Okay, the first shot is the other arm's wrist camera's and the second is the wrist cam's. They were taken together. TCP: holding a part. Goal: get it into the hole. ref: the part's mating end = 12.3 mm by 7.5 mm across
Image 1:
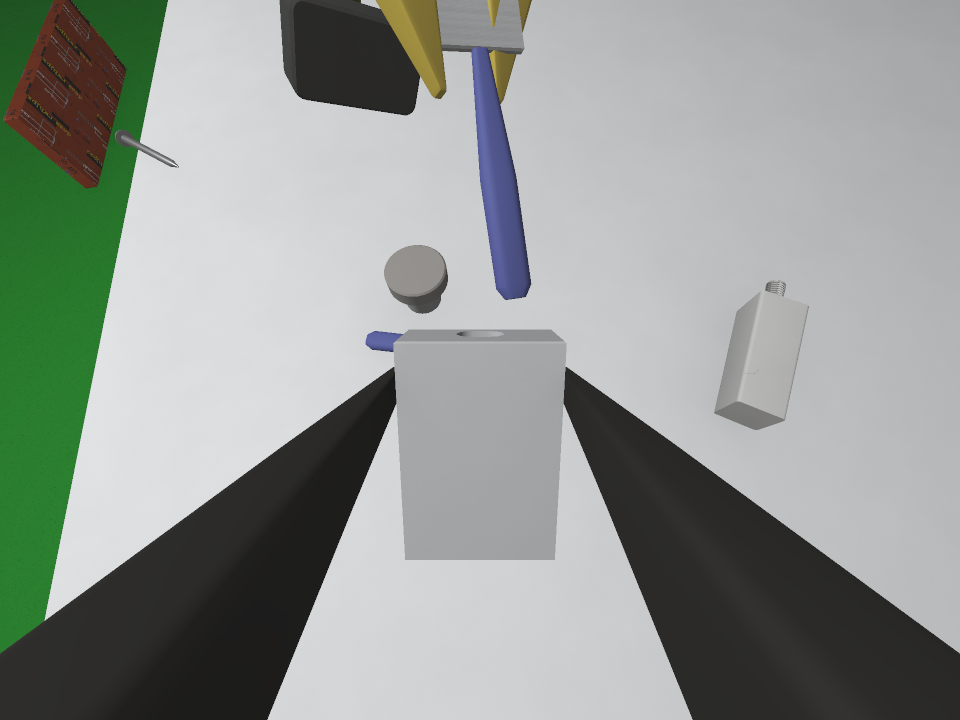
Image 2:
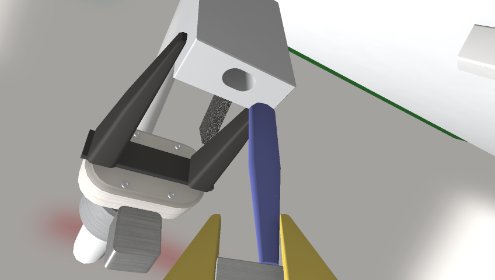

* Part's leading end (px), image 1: (515, 298)
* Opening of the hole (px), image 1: (480, 333)
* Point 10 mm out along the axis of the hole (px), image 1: (480, 304)
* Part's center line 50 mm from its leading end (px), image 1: (493, 144)
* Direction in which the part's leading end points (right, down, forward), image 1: [0.15, 0.98, 0.10]
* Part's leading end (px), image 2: (261, 107)
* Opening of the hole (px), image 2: (238, 80)
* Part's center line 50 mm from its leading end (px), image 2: (265, 189)
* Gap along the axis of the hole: 1.21 cm
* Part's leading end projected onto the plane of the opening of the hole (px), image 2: (259, 89)
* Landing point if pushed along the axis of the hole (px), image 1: (514, 333)
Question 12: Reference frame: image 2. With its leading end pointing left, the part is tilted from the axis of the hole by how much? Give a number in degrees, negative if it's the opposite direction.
-2.6
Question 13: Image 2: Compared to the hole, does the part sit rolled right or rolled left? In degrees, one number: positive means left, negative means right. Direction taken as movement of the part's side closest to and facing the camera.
+17.2
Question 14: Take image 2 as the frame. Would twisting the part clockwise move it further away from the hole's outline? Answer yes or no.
No
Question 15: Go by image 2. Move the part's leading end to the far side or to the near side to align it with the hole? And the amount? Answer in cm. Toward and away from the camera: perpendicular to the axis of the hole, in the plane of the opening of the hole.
Near side, 0.70 cm
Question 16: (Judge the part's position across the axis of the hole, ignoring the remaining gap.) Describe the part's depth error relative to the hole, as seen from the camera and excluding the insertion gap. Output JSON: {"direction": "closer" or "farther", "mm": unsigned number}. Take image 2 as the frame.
{"direction": "farther", "mm": 7.0}
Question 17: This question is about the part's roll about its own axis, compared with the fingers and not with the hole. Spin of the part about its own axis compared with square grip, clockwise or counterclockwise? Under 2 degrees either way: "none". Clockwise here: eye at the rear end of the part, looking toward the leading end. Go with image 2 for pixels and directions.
Clockwise
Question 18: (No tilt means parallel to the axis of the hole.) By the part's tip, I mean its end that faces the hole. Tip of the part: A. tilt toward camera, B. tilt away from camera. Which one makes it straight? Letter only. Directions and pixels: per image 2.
A
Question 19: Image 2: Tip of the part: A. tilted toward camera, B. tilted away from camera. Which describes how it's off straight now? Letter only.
B
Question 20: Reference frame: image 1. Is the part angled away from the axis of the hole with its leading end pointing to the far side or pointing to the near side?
Near side
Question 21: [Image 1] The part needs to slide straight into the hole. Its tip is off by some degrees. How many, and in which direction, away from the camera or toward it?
7.1 degrees, toward the camera.
